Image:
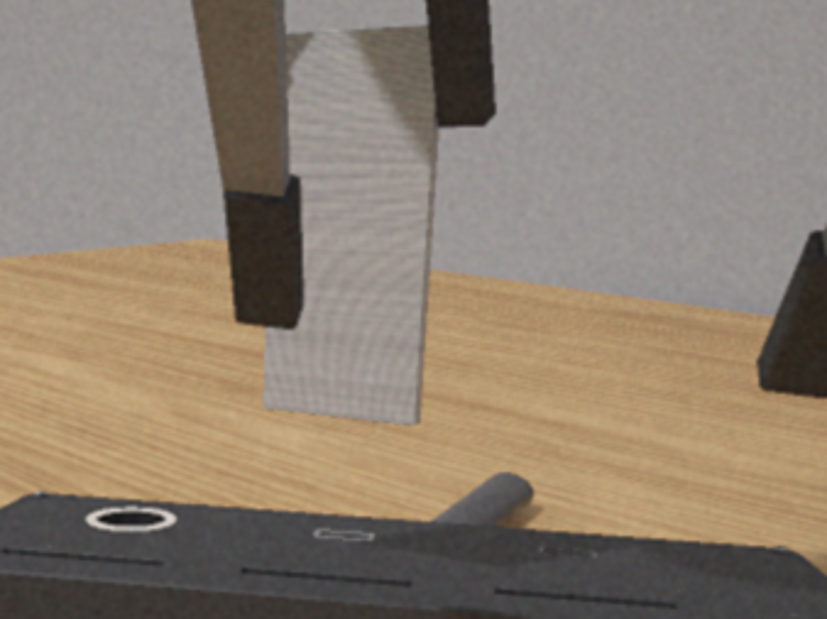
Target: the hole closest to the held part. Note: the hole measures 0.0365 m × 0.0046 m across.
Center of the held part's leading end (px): (339, 416)
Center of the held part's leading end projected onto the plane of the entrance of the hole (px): (332, 565)
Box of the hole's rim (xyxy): [239, 566, 412, 586]
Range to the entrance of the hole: 22.0 cm
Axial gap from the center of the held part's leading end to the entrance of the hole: 33.3 mm
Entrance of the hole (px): (326, 576)
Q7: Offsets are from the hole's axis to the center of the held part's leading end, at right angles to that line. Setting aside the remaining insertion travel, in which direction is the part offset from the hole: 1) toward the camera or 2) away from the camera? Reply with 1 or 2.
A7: 2
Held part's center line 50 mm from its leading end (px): (351, 173)
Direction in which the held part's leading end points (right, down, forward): [-0.04, 0.98, 0.20]
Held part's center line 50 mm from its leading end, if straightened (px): (351, 173)
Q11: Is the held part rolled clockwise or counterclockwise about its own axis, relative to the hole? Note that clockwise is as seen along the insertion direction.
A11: Clockwise
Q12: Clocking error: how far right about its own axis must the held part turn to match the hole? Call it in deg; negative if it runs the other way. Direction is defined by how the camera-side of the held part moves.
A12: 19
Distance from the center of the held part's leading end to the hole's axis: 8.1 mm
